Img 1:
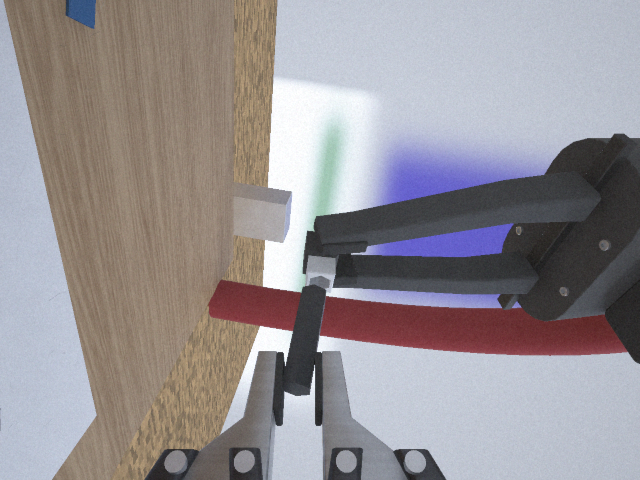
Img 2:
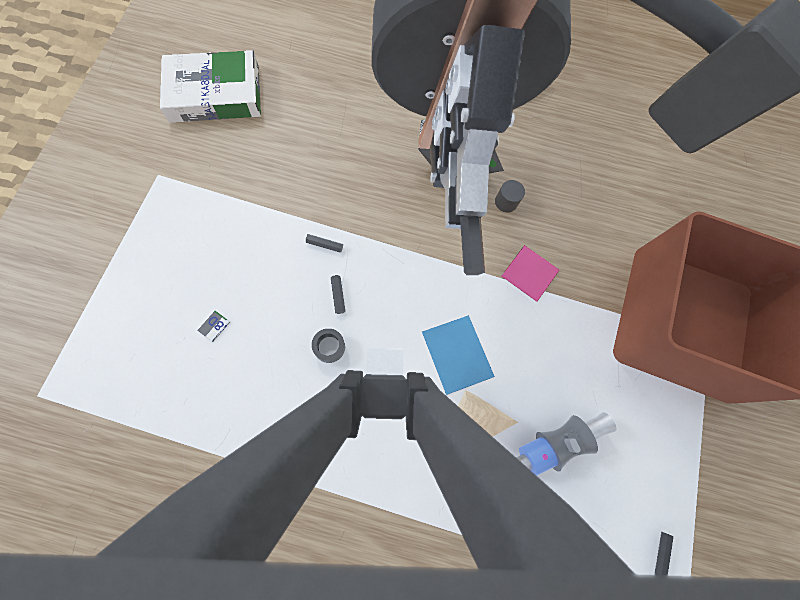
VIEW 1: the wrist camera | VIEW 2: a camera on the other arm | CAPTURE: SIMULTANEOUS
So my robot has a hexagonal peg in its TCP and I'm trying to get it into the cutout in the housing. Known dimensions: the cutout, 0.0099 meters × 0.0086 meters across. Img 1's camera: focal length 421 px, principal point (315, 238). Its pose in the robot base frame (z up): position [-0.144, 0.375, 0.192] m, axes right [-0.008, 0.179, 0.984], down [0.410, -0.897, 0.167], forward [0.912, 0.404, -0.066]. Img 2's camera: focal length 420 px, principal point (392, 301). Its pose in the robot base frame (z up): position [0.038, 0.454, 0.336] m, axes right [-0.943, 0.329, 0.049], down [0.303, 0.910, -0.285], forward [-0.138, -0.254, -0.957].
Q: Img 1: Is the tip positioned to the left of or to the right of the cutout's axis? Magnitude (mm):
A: 1.8 mm left
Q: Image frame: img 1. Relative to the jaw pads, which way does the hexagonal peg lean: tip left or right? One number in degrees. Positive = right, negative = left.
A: 9
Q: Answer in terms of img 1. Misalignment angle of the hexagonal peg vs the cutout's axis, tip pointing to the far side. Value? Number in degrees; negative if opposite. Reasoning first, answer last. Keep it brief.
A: If it were straight, the hexagonal peg would be seen about 53° from end-on
It's seen about 55° from end-on
Its tail end leans 55 - 53 = 2° to the far side, so its tip points to the near side
So: -2
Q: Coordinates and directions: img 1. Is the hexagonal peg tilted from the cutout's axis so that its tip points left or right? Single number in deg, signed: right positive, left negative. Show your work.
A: Tip at (314, 292)
30 mm back along its center line: (296, 384)
If it were straight, that would be at (310, 384)
The difference has a component of 14.2 px left
At about 3.81 px/mm, that's 14.2 / 3.81 = 3.7 mm
Its tail end leans asin(3.7 / 30) = 7° that way, so its tip points right
So: 7
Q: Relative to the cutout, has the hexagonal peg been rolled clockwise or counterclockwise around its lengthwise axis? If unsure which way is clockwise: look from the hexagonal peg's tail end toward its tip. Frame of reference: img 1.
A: counterclockwise
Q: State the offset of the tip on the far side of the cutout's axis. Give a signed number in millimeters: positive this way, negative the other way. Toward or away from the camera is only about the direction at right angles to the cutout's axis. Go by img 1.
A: -33.4
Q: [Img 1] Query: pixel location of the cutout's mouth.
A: (319, 283)
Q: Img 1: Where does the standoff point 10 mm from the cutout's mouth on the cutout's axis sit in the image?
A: (319, 302)
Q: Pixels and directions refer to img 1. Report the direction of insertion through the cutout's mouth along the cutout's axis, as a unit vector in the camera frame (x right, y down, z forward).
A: [0.03, -0.71, 0.70]
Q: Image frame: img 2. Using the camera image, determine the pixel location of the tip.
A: (474, 272)
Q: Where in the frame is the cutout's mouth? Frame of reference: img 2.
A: (385, 348)
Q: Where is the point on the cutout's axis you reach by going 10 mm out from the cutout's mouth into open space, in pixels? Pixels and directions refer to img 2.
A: (386, 321)
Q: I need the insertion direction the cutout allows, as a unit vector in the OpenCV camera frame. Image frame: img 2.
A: [-0.03, 0.99, -0.15]
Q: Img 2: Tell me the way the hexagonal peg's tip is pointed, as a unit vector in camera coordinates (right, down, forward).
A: [0.02, 0.96, -0.27]
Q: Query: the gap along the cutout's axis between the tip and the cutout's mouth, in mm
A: 30.5
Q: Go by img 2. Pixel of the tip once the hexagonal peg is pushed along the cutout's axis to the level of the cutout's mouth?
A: (474, 352)
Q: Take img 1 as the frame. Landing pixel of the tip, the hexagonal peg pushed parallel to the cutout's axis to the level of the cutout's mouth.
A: (317, 225)
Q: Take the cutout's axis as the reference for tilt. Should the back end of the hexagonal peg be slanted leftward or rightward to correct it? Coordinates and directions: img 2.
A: It should be slanted rightward.
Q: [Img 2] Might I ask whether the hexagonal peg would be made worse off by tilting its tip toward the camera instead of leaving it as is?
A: Yes
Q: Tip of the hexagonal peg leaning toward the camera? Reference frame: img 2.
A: Yes
